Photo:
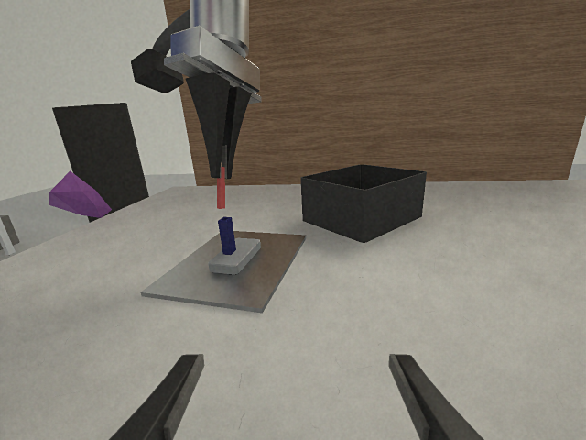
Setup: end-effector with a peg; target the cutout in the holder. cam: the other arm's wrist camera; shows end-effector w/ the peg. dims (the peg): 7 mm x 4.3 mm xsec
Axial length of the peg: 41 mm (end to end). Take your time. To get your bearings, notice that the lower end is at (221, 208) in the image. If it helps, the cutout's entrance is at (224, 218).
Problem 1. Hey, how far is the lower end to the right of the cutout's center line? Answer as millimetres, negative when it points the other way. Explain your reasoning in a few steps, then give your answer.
Lower end at (221, 208), cutout at (224, 218)
Gap along the axis ≈ 11.1 mm
Pushed straight in, it lands at (222, 219)
Its miss has a component of 2.1 px to the left
Scale that way ≈ 1.01 px/mm
Offset = 2.1 / 1.01 = 2.1 mm
Final answer: -2.1
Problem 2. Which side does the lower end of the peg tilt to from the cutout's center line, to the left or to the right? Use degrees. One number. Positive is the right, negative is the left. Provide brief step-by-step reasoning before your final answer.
Lower end at (221, 208)
20 mm back along its center line: (220, 188)
If it were straight, that would be at (218, 189)
The difference has a component of 2.9 px to the right
At about 1.05 px/mm, that's 2.9 / 1.05 = 2.8 mm
Its top leans asin(2.8 / 20) = 8° that way, so its lower end points to the left
Final answer: -8
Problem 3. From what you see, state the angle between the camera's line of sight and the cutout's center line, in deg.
72 degrees
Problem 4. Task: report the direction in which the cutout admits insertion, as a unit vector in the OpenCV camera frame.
[0.05, 0.93, 0.35]
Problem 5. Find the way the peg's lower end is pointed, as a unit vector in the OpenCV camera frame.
[-0.02, 0.99, 0.11]
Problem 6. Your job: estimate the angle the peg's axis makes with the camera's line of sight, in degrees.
87 degrees
